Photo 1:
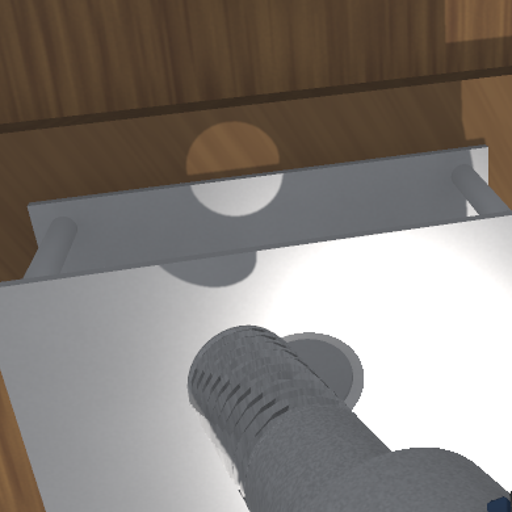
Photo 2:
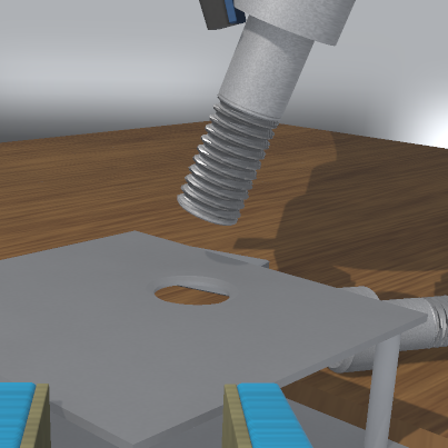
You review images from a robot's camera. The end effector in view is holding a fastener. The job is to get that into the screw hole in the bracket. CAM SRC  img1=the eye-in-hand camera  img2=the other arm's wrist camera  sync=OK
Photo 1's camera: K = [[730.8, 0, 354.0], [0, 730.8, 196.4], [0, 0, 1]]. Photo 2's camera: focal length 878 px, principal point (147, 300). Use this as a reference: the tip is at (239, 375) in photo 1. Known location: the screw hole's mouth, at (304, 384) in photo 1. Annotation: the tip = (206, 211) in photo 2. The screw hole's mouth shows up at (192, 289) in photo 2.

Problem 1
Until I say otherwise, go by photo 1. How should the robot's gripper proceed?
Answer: Tilt the fastener's tail end 17 degrees left and 10 degrees away from the camera, pivoting on its tip. Shift the fastener 10 mm right and 14 mm away from the camera. Then guide it straight in.
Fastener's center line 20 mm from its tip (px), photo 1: (288, 440)
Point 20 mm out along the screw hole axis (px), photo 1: (318, 468)
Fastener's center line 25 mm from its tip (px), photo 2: (246, 113)
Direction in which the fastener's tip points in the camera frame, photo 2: [-0.34, 0.85, 0.40]
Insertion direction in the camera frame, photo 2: [-0.02, 0.95, 0.33]
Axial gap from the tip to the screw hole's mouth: 14 mm
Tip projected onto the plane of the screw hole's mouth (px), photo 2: (203, 268)
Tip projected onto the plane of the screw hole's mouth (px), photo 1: (237, 322)
